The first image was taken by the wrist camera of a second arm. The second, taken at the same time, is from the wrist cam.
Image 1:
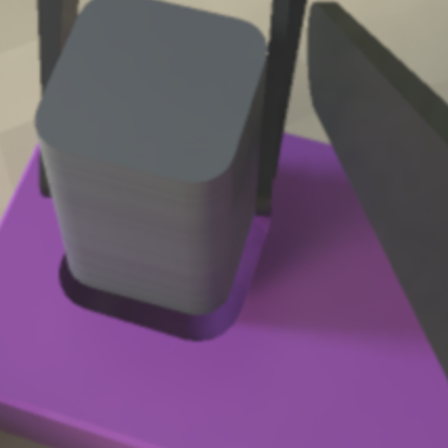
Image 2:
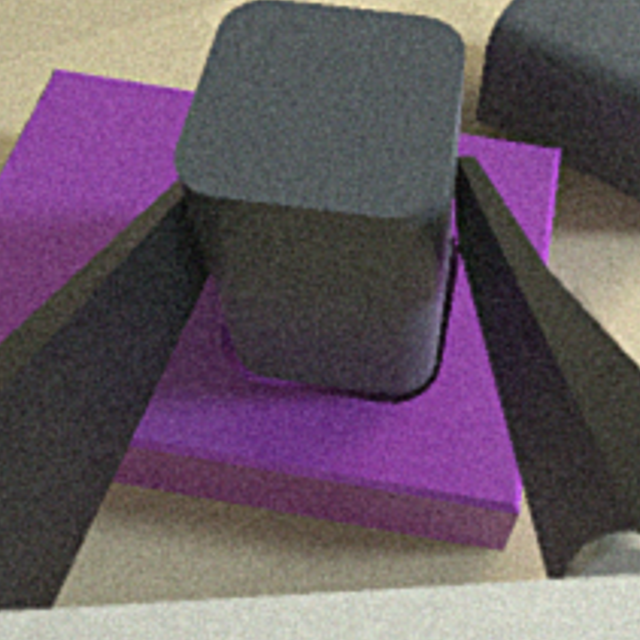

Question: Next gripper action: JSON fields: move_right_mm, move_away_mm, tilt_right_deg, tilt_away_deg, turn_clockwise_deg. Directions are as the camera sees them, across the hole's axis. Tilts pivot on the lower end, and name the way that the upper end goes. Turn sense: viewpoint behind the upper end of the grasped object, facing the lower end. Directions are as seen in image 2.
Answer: {"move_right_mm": -0.4, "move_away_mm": 2.1, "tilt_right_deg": 1, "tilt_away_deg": 0, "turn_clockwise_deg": 2}
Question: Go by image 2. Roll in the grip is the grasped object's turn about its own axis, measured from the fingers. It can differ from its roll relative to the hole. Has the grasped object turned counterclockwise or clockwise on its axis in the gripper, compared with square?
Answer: clockwise
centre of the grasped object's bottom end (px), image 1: (165, 226)
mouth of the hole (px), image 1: (166, 240)
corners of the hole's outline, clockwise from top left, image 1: (113, 140), (282, 186), (226, 353), (44, 297)
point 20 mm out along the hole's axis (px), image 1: (160, 198)
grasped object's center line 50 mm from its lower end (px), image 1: (155, 105)
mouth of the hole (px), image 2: (344, 293)
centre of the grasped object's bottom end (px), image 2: (346, 296)
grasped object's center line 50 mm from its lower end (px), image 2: (330, 134)
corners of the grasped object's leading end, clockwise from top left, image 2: (272, 205), (453, 227), (430, 398), (227, 372)
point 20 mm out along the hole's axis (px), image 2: (341, 238)
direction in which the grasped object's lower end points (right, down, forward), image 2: [-0.04, 0.56, 0.83]
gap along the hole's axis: 2.9 mm
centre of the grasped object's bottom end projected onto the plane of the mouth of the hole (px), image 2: (346, 303)
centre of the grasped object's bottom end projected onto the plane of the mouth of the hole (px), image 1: (166, 231)
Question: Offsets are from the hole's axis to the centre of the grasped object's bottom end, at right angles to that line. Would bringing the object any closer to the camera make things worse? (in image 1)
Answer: No
